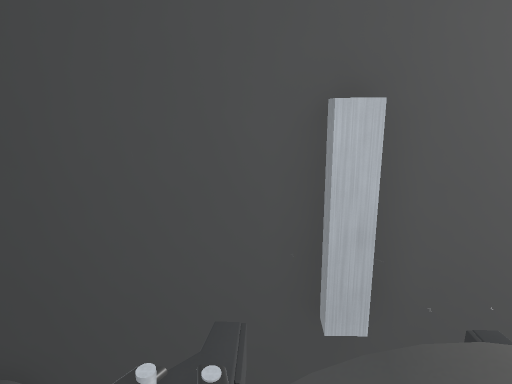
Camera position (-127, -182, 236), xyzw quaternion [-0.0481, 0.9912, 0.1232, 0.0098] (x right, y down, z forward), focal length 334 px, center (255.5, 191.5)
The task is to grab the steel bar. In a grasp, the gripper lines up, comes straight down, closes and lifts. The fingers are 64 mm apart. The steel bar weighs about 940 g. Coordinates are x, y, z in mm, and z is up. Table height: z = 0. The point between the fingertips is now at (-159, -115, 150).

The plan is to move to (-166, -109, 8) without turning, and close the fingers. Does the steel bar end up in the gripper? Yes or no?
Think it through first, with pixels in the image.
Open fingertips: (266, 217) and (355, 219)
Their height above the table: 8 mm
Way in: a finger hits the steel bar at (363, 216).
Answer: No

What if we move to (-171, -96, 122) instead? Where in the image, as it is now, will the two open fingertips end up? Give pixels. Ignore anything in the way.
(276, 342) and (440, 347)

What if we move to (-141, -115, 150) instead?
(184, 339) and (397, 346)

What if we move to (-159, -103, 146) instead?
(244, 369) and (446, 377)

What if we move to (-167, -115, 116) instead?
(270, 289) and (432, 294)

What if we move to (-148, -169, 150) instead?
(219, 165) and (466, 170)
